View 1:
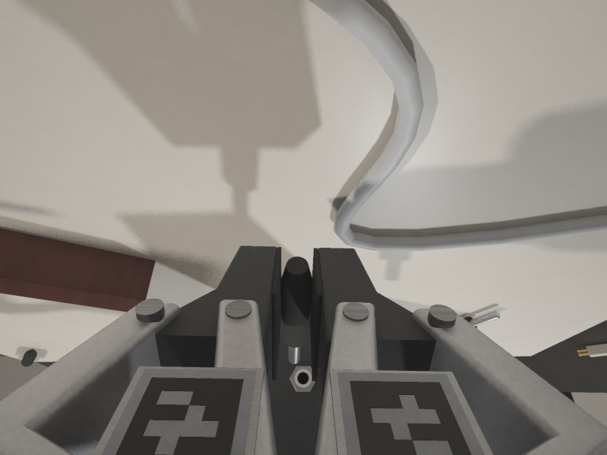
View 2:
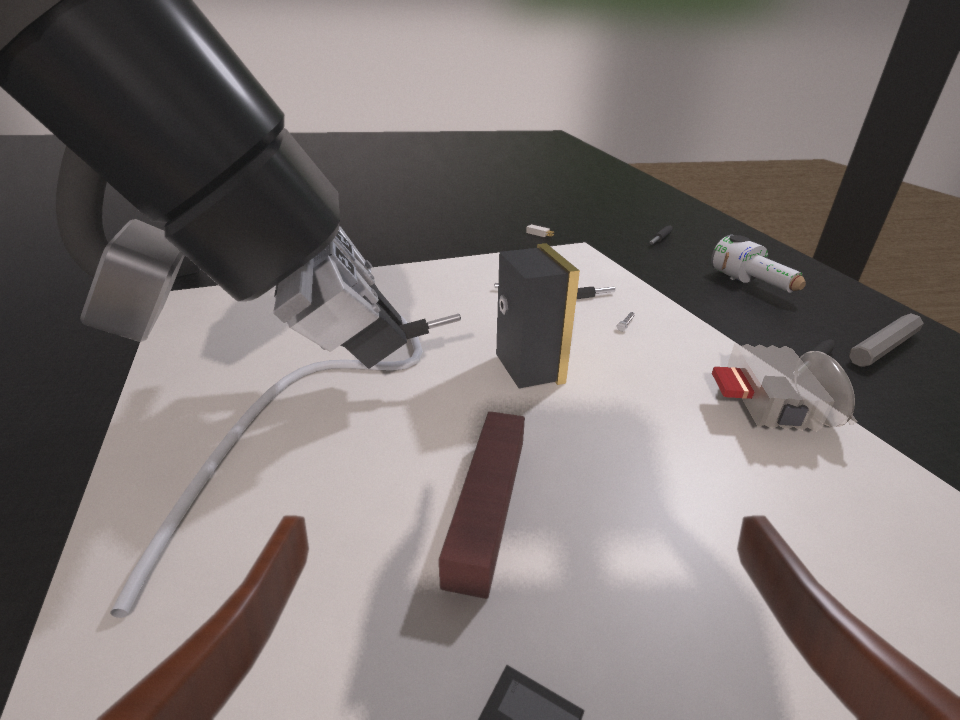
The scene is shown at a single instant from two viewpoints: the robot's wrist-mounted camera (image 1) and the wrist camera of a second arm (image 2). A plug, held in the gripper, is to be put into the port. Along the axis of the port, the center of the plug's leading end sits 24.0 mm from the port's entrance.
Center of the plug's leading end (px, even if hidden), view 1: (293, 358)
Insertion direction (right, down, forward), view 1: [0.04, 0.54, 0.84]
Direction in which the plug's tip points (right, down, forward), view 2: [0.95, -0.27, 0.13]
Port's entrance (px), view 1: (303, 378)
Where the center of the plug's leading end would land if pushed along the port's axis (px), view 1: (297, 372)
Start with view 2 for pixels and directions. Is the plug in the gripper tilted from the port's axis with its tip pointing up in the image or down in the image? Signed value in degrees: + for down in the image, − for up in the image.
-7
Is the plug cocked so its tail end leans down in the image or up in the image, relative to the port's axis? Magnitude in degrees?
Down, 7°
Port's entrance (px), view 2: (502, 305)
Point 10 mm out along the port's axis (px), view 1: (302, 373)
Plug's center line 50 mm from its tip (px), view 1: (297, 274)
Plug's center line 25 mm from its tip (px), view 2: (414, 329)
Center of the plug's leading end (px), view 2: (460, 316)
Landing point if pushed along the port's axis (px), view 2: (503, 310)
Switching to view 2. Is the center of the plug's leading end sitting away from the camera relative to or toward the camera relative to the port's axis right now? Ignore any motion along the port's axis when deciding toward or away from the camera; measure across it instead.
Toward
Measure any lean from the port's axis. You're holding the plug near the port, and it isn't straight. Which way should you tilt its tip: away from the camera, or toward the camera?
away
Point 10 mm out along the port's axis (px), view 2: (484, 307)
